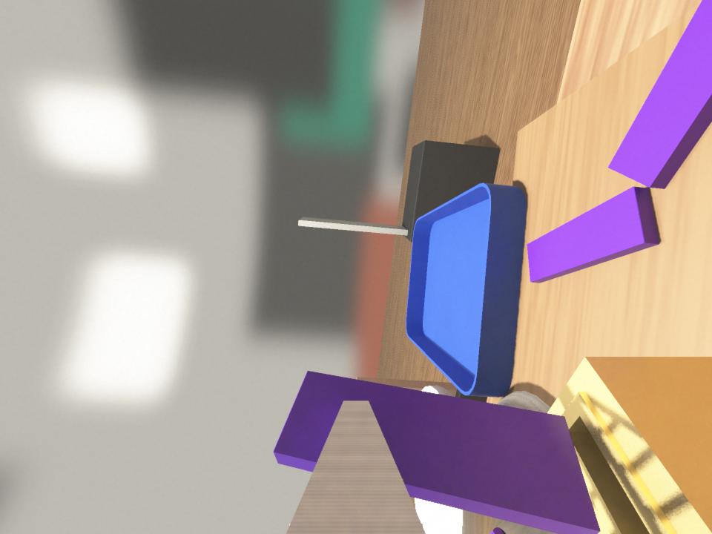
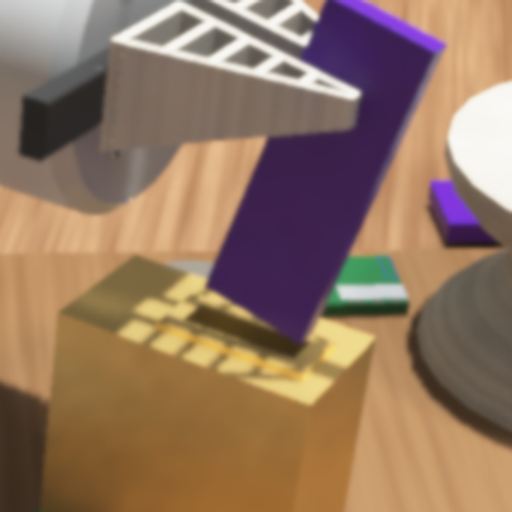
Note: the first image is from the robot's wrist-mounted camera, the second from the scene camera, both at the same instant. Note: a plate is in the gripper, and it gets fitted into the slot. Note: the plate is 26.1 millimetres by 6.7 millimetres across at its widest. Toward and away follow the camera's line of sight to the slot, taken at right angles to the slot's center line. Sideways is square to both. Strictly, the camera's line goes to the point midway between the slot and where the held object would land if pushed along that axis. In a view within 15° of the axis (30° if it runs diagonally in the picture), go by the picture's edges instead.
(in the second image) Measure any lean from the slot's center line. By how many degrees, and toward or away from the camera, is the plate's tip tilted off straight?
2.4 degrees, away from the camera.
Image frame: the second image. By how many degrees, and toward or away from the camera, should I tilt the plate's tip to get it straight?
2.4 degrees, toward the camera.
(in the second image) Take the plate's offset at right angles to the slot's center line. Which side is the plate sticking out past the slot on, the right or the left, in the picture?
right
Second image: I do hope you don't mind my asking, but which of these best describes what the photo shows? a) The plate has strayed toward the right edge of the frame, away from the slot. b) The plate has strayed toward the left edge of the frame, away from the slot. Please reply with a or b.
a
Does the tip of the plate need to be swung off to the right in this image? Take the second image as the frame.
Yes.
